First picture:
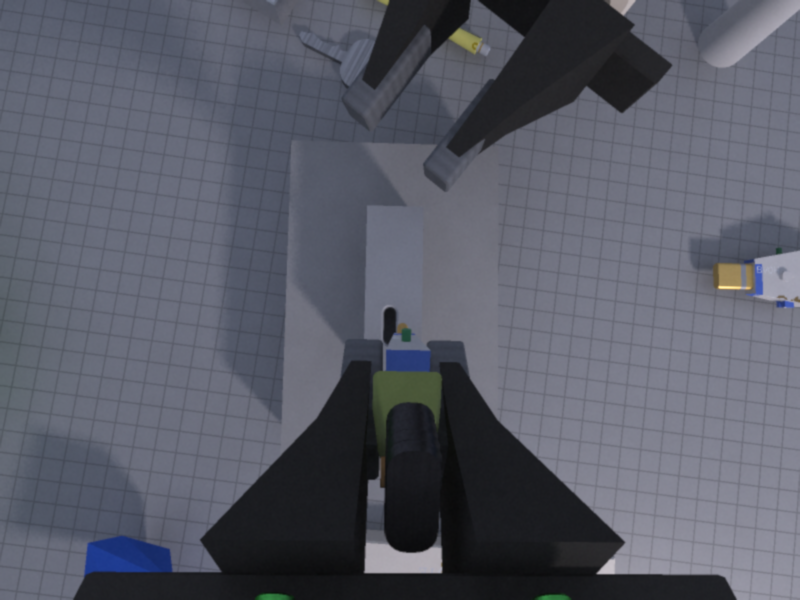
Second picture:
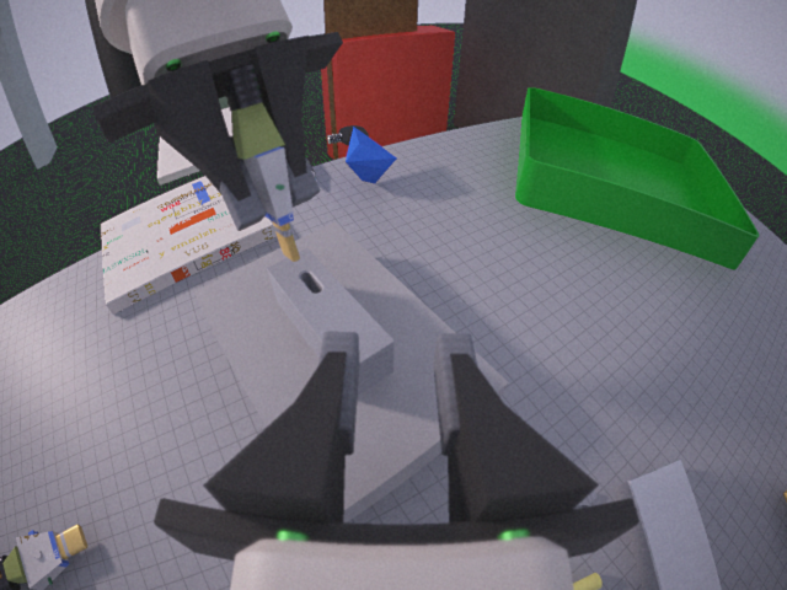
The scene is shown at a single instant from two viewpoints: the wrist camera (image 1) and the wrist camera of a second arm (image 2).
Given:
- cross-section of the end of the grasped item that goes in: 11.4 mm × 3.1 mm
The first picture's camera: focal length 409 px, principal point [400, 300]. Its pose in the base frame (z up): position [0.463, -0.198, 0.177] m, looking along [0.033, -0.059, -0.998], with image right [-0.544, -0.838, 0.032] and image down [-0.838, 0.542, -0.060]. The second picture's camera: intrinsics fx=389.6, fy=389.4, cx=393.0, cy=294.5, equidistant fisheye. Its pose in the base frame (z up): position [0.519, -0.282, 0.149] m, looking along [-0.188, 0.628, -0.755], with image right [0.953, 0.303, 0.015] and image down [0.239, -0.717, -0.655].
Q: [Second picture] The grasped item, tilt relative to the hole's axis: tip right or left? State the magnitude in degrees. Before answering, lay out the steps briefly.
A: Tip at [291, 256]
50 mm back along its center line: [249, 119]
If it were straight, that would be at [265, 126]
The difference has a component of 16.6 px left
At about 3.38 px/mm, that's 16.6 / 3.38 = 4.9 mm
Its back end leans asin(4.9 / 50) = 6° that way, so its tip points right
=> 6 deg right

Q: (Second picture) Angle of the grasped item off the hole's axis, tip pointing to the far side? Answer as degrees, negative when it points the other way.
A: -17

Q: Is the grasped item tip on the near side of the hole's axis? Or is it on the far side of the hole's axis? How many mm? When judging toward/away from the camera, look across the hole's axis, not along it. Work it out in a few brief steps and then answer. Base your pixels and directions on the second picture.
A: Tip at [291, 256], hole at [310, 281]
Gap along the axis ≈ 11.9 mm
Pushed straight in, it lands at [297, 279]
Its miss has a component of 5.3 px to the far side
Scale that way ≈ 1.9 px/mm
Offset = 5.3 / 1.9 = 2.8 mm
=> 2.8 mm to the far side

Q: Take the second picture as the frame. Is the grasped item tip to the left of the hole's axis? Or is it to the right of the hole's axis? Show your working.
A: Tip at [291, 256], hole at [310, 281]
Gap along the axis ≈ 11.9 mm
Pushed straight in, it lands at [297, 279]
Its miss has a component of 13.1 px left
Scale that way ≈ 2.65 px/mm
Offset = 13.1 / 2.65 = 4.9 mm
=> left

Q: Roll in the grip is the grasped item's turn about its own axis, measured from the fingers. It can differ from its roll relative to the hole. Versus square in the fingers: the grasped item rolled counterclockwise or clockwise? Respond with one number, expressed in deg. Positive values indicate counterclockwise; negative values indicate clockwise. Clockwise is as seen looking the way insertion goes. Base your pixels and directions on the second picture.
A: 0
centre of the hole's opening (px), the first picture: [389, 325]
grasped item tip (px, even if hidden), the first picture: [402, 340]
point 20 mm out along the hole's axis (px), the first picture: [390, 326]
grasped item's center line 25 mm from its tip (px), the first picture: [404, 376]
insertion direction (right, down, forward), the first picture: [-0.03, 0.06, 1.00]
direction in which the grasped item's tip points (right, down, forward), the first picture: [-0.02, -0.24, 0.97]
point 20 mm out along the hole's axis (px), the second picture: [302, 241]
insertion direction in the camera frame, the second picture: [-0.02, 0.66, 0.76]
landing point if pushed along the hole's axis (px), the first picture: [400, 339]

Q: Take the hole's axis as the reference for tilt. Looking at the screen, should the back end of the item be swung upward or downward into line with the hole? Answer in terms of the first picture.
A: upward

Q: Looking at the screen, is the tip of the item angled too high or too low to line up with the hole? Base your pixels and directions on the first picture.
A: Too high
